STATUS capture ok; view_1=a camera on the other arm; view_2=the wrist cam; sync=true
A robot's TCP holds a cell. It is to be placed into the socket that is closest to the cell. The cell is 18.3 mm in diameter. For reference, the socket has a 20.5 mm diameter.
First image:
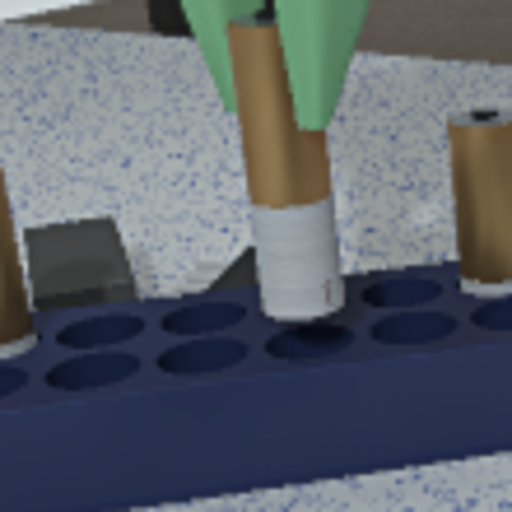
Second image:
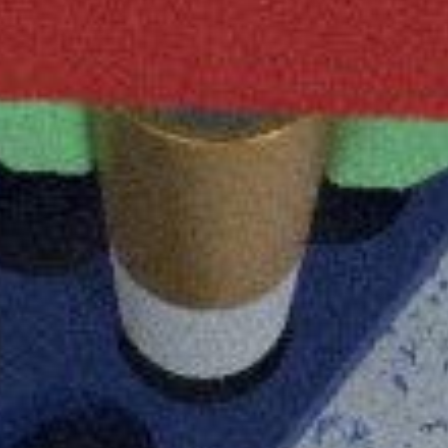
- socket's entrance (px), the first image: (309, 341)
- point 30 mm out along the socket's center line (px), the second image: (207, 230)
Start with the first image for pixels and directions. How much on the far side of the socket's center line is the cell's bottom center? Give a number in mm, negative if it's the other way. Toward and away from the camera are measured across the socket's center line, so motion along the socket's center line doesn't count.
-0.1
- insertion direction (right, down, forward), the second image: [0.02, 0.25, 0.97]
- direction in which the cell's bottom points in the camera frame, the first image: [0.05, 0.94, 0.35]
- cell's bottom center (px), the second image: (204, 295)
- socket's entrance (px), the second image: (203, 315)
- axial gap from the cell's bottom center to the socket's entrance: 8.8 mm
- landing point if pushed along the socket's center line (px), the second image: (203, 317)
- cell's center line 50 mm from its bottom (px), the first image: (277, 87)
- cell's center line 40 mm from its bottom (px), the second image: (210, 156)
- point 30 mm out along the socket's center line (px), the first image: (294, 216)
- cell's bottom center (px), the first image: (304, 305)
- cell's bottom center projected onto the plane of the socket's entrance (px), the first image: (309, 341)
